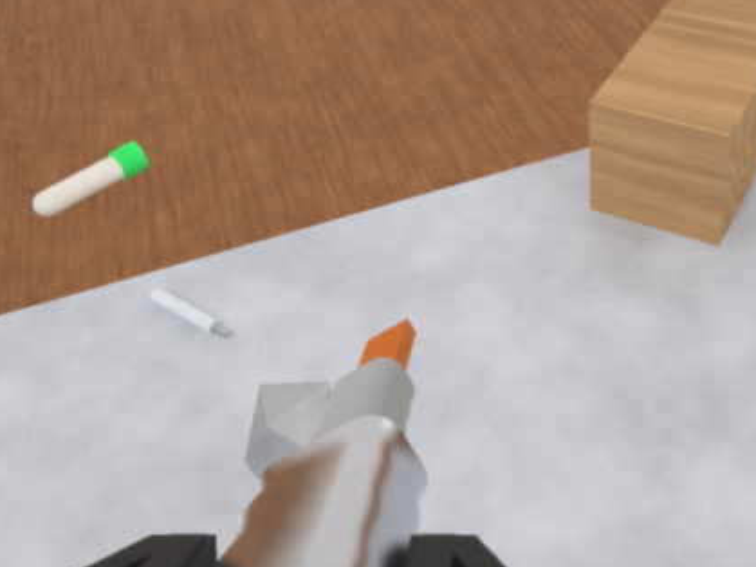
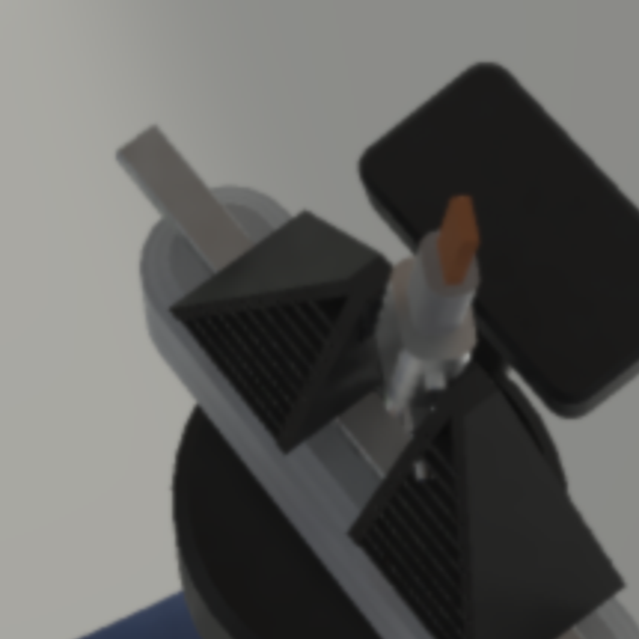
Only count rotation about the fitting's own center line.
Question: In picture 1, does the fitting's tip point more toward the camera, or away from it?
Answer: away
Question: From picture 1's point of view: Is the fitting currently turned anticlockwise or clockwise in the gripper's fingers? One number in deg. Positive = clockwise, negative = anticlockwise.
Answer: -30
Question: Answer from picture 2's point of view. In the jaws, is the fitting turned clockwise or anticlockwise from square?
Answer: clockwise
